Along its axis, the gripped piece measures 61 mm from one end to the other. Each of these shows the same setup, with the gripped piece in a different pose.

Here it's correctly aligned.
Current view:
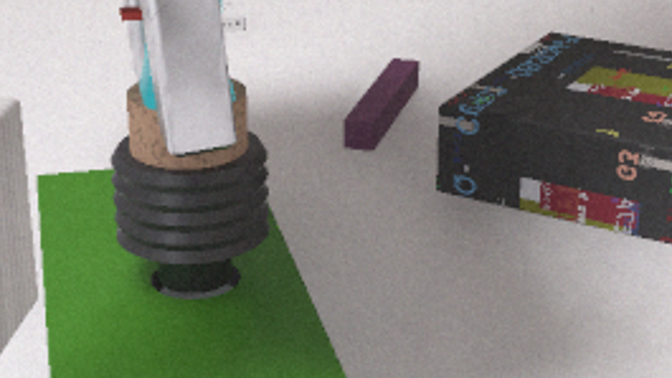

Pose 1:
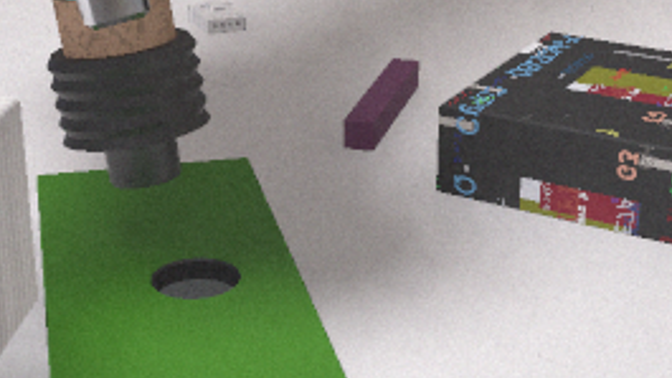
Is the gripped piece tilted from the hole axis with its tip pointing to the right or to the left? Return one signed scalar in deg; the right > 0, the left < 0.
+7
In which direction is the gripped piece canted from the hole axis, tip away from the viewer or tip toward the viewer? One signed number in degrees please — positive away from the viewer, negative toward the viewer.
-7
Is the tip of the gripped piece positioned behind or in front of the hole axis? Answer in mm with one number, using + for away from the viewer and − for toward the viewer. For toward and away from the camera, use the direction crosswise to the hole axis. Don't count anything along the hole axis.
+14.6
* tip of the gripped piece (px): [146, 177]
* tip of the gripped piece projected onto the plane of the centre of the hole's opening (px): [151, 246]

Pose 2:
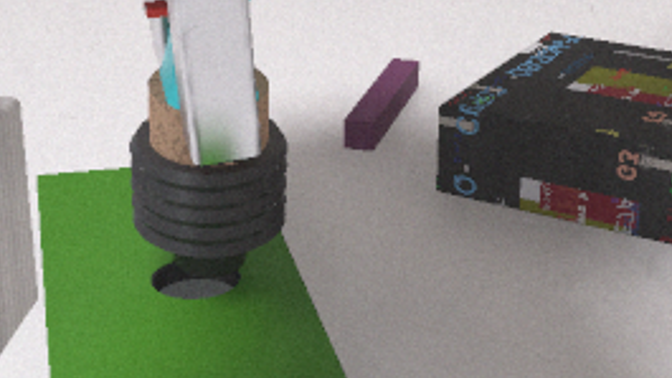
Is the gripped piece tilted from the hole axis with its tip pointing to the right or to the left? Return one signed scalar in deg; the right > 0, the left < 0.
-2
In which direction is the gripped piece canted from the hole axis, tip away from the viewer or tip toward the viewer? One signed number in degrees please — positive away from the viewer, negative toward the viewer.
+9
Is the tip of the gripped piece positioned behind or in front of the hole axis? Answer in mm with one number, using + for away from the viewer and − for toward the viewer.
+2.4
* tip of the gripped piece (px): [209, 257]
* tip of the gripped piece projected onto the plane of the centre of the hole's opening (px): [210, 271]

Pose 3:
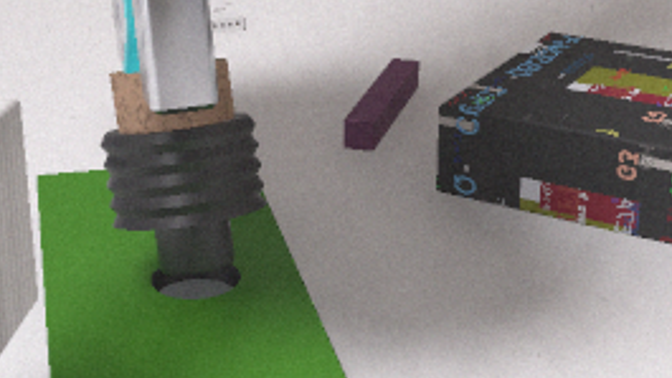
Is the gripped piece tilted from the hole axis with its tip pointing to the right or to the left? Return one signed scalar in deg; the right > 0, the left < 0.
+6
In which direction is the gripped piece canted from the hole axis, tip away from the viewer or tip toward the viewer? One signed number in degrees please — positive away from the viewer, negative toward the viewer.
-16
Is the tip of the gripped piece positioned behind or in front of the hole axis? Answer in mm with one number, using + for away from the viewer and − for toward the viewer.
-4.5
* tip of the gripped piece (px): [198, 266]
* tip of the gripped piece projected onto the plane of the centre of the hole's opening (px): [199, 288]

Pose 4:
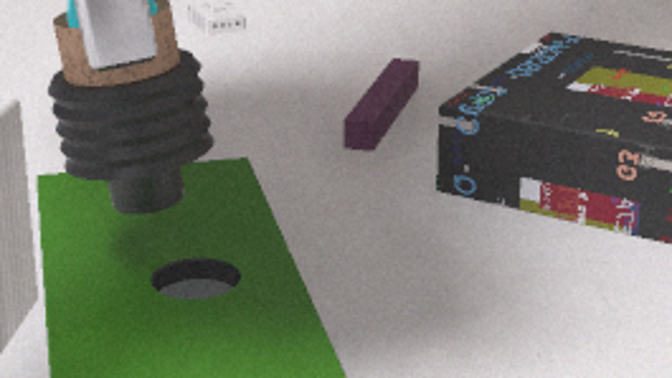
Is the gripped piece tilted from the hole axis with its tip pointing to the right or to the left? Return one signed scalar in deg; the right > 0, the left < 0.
+7
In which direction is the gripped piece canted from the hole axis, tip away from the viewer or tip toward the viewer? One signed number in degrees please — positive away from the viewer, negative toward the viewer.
-3
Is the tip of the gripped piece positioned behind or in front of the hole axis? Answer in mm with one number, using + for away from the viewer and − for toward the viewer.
+9.4
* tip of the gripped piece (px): [149, 200]
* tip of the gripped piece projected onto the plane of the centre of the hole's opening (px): [152, 258]

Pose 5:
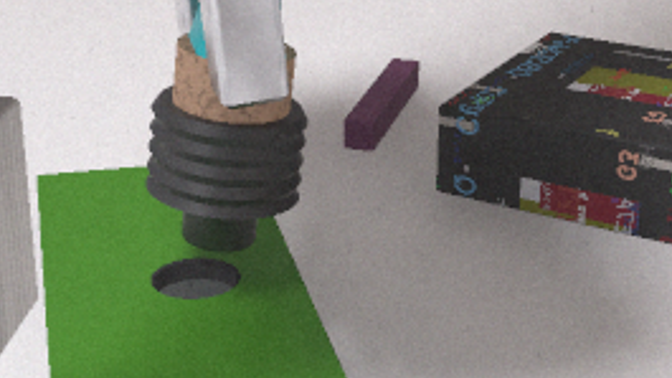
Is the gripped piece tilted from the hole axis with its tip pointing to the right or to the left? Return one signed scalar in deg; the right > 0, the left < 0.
-7
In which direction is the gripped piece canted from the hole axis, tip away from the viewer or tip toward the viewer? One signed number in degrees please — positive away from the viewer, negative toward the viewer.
-1
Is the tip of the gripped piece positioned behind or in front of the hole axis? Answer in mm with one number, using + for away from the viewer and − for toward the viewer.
+0.7
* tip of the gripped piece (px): [218, 237]
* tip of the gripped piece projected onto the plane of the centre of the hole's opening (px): [219, 274]
